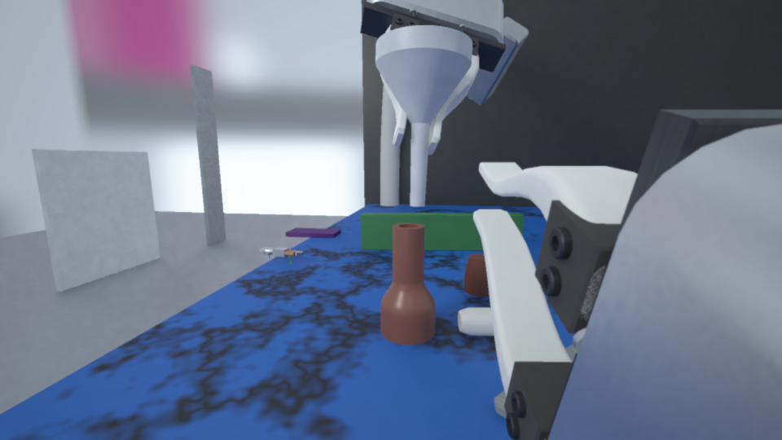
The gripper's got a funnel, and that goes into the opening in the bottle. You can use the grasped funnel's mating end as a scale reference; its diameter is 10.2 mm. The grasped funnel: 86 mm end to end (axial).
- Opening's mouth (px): (408, 226)
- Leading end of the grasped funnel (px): (417, 206)
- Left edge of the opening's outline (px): (398, 225)
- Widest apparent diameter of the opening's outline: 20 px
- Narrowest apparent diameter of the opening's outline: 4 px
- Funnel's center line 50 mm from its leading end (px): (420, 115)
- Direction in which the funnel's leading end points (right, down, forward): [-0.03, 0.99, 0.11]

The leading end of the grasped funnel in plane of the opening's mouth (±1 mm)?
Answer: No
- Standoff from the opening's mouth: 12.2 mm
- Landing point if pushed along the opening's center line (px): (417, 227)

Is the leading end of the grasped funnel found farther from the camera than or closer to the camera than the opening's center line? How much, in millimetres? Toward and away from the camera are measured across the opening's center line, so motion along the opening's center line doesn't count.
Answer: Can't tell exactly from this view: somewhere between 16.0 mm closer and 2.0 mm closer. A closer look or another angle would help.

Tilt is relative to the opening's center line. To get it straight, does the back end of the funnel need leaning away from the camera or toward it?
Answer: Toward the camera

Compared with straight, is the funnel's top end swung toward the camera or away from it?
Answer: The top end is swung away from the camera.
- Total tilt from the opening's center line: 4.1°
